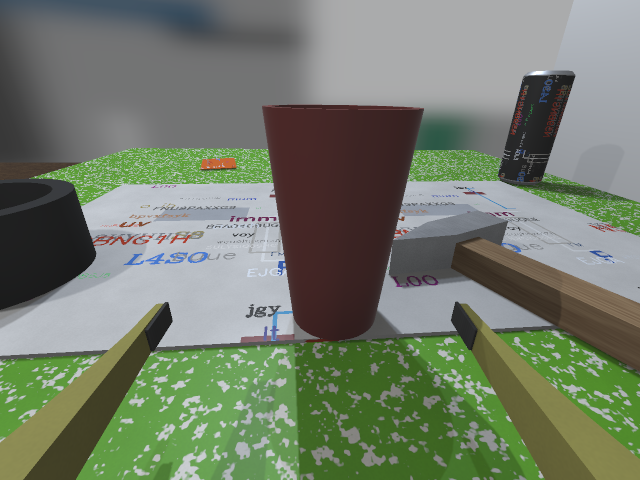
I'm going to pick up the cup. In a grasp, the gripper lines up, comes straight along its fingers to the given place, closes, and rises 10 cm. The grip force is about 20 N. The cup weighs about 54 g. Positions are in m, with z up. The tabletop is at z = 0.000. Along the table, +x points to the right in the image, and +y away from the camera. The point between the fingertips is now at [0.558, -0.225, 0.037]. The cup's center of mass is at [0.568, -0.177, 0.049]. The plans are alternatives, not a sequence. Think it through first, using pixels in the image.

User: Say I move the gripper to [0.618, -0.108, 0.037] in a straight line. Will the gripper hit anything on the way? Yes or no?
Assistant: Path of the gripper's tip: [313, 311] to [404, 204]
Height above the table: 0.037 m to 0.037 m
After 0.072 m, a finger hits the cup at [283, 239].
Answer: Yes

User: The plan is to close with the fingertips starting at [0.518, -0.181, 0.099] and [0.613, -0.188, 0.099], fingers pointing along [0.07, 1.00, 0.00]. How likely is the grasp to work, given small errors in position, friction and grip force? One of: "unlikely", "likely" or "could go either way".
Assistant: Open fingertips: [210, 107] and [467, 111]
Their height above the table: 0.099 m
Way in: clear.
The fingers overlap it by 0.023 m from their tips.
Width at the pads: 0.058 m
Once gripped, the pads press on it about 5° from head-on.
Weight: about 54 g
Center of mass: [337, 226]
The pads can hold that.
Answer: likely

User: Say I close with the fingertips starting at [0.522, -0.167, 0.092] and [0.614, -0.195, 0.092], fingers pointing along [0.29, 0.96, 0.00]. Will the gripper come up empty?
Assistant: Open fingertips: [233, 124] and [472, 133]
Their height above the table: 0.092 m
Way in: clear.
The fingers overlap it by 0.027 m from their tips.
Width at the pads: 0.059 m
Once gripped, the pads press on it about 10° from head-on.
Weight: about 54 g
Center of mass: [337, 226]
The pads can hold that.
Answer: No.

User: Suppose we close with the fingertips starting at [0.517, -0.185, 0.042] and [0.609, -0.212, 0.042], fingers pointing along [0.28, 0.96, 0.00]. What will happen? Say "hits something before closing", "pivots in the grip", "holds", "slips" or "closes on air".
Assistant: Open fingertips: [223, 244] and [451, 279]
Their height above the table: 0.042 m
Way in: clear.
The fingers overlap it by 0.004 m from their tips.
They meet a corner or a slope.
That's too steep for friction to hold.
Answer: slips

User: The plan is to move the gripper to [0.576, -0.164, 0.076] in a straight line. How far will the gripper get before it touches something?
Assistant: Path of the gripper's tip: [313, 311] to [354, 161]
Height above the table: 0.037 m to 0.076 m
Nothing is in the way.
Answer: All the way
